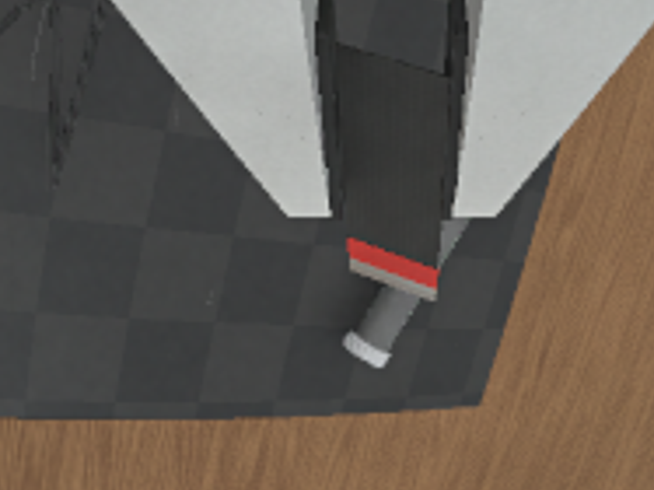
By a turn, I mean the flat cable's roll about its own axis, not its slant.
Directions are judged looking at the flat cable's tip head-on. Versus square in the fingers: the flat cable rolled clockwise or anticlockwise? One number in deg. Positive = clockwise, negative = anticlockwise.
-24
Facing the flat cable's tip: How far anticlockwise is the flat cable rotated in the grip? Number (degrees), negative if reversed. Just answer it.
24
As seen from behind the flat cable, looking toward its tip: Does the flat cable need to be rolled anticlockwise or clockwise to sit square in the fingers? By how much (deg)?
anticlockwise, 24°
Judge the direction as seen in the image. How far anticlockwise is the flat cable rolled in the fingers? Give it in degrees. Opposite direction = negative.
-24
